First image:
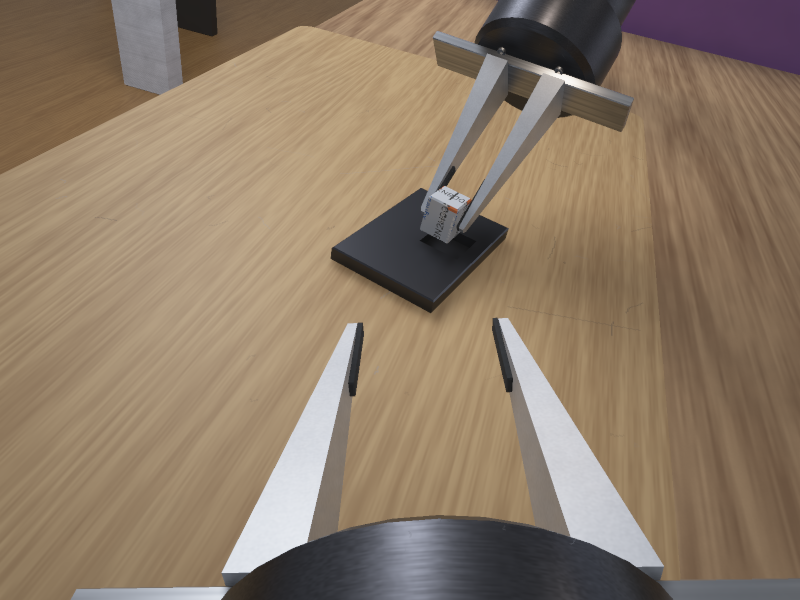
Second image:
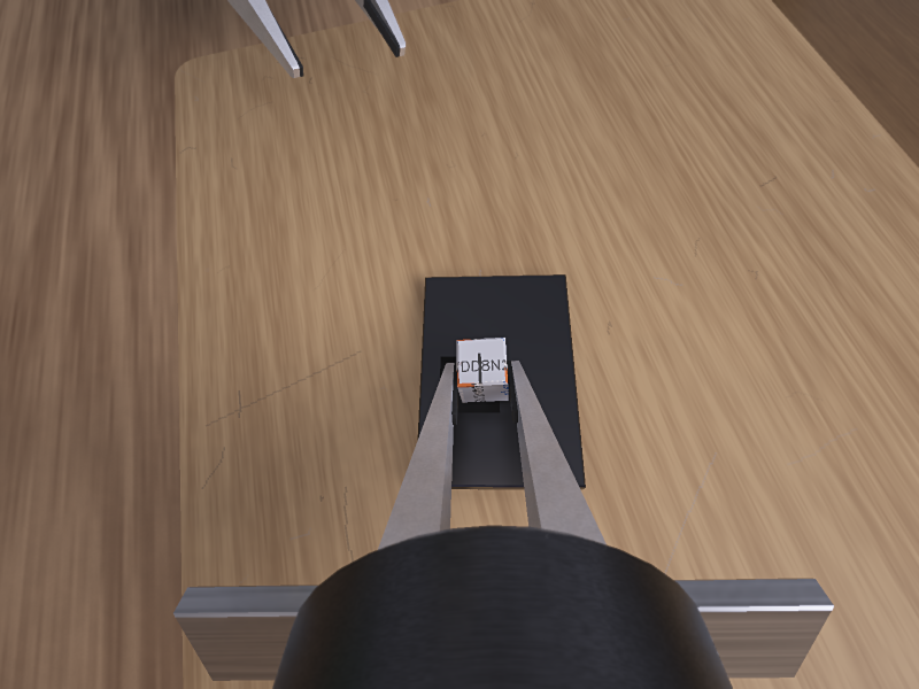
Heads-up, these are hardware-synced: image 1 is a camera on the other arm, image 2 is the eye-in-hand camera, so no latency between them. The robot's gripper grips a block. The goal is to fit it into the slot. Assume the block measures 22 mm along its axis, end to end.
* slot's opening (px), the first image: (448, 241)
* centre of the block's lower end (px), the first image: (440, 231)
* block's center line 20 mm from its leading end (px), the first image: (450, 199)
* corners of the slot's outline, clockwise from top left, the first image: (419, 240), (440, 223), (476, 241), (457, 259)
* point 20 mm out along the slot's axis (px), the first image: (456, 209)
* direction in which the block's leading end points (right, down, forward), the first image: [-0.21, 0.74, 0.64]
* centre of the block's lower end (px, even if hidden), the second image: (484, 380)
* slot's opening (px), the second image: (469, 383)
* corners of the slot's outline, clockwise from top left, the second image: (440, 356), (498, 355), (500, 412), (438, 412)
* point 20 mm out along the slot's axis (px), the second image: (467, 365)
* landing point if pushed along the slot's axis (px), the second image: (484, 383)
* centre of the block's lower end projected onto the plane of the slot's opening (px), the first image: (439, 236)
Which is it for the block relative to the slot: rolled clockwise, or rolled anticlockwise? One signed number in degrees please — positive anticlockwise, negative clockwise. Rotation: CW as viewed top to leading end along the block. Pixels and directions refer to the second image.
+1
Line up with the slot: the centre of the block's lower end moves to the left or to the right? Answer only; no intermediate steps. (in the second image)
left
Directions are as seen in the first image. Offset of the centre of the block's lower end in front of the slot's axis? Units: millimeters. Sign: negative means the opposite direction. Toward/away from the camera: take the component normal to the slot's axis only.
-2.0
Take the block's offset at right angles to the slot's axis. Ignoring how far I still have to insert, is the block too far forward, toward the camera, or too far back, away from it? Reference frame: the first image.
It's too far back.
